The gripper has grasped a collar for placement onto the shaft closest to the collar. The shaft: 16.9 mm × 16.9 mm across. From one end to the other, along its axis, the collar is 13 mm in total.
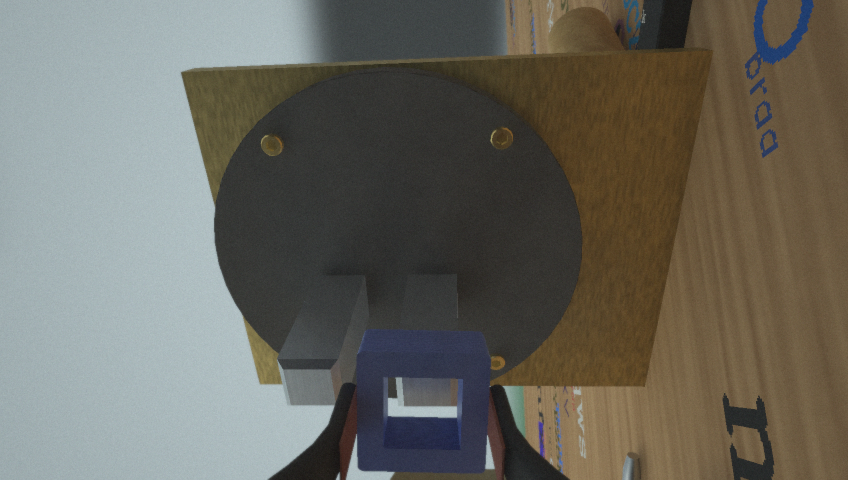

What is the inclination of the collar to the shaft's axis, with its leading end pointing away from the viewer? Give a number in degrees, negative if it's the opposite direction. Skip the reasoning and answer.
15

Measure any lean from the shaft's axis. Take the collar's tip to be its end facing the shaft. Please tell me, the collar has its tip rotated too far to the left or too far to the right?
Too far to the left.

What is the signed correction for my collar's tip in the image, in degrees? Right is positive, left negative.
2°

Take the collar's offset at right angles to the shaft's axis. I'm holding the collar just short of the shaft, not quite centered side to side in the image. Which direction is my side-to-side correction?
Rightward.

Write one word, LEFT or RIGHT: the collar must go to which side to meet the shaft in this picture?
RIGHT

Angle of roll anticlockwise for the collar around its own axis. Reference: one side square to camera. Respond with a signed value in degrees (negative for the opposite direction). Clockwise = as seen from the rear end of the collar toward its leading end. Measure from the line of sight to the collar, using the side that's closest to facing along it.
0

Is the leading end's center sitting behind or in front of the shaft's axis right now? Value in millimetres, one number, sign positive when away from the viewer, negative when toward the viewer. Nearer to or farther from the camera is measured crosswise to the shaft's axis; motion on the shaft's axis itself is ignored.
-6.8

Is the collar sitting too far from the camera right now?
No

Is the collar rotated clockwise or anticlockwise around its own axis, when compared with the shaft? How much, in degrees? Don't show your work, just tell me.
3° clockwise

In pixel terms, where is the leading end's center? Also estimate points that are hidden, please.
[422, 385]

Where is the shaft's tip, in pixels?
[426, 388]

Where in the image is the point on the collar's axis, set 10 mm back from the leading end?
[422, 406]

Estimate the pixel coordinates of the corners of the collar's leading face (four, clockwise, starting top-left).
[364, 328], [484, 331], [479, 439], [364, 436]

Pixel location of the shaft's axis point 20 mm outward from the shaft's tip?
[422, 450]

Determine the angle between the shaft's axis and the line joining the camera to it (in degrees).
44

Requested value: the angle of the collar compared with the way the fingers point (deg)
0

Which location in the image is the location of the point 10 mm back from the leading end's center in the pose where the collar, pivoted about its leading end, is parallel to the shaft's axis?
[420, 415]

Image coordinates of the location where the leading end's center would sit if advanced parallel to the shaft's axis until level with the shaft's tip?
[424, 368]
